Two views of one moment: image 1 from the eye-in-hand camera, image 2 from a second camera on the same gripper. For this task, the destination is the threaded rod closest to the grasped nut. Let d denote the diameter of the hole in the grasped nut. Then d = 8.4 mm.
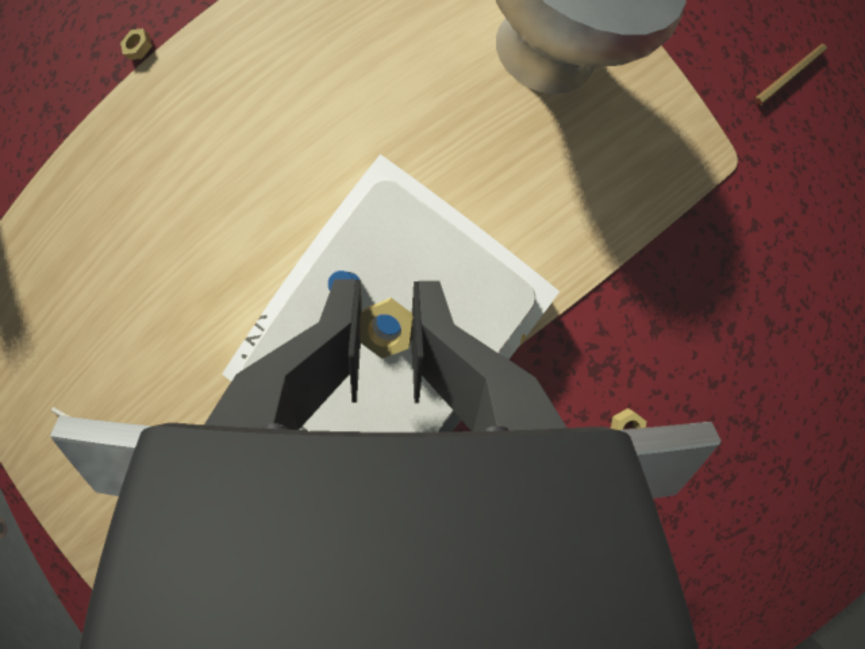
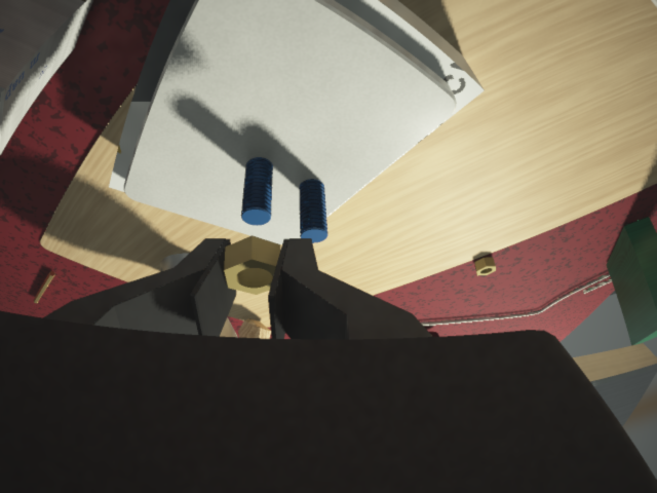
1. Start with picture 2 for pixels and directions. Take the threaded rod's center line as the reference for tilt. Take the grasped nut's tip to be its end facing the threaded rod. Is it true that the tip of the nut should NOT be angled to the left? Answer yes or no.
yes

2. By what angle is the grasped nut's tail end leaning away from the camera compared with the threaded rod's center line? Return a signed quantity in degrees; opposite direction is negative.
-8

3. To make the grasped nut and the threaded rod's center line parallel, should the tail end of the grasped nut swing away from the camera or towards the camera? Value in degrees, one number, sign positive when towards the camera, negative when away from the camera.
-8

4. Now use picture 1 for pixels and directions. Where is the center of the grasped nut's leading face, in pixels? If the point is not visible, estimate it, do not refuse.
(388,324)

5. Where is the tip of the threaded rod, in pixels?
(390,321)

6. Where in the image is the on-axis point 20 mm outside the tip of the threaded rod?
(385,327)

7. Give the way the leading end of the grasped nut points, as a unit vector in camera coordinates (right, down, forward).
[0.04, -0.20, 0.98]

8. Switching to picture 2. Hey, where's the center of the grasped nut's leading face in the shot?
(253,254)

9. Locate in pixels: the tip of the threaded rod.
(256,217)

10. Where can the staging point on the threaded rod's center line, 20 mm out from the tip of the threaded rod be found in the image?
(252,291)

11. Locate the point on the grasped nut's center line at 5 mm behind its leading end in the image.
(254,271)

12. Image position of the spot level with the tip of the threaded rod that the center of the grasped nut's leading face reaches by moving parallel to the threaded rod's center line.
(255,217)

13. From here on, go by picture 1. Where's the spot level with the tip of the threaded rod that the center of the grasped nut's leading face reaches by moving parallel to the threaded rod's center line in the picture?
(390,321)

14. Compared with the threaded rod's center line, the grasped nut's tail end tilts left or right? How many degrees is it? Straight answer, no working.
Left, 4°

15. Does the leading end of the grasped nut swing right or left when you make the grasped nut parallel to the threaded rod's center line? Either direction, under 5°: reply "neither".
neither
